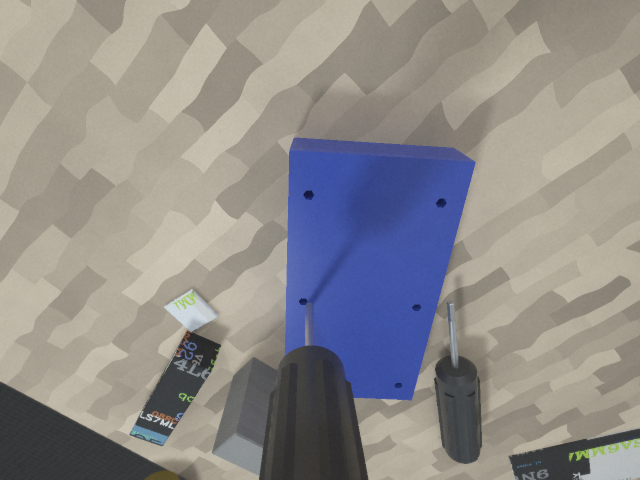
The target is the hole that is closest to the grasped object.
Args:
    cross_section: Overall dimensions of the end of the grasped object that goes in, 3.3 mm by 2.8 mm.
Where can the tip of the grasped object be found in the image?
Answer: (309, 305)

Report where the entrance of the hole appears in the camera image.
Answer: (303, 301)

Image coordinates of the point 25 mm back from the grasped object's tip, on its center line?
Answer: (310, 340)

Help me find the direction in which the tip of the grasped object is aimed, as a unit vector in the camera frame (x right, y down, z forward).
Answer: [-0.04, -0.29, 0.96]

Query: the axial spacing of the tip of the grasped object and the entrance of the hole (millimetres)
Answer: 0

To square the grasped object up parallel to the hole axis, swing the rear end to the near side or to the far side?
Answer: Far side

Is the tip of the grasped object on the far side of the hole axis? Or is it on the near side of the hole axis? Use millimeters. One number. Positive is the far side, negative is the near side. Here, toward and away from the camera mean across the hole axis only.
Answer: 1

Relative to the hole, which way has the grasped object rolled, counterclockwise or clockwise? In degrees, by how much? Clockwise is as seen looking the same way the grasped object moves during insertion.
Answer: Hard to tell from this view: probably between 3° clockwise and 33° counterclockwise. I'd look again from closer, or from another side.
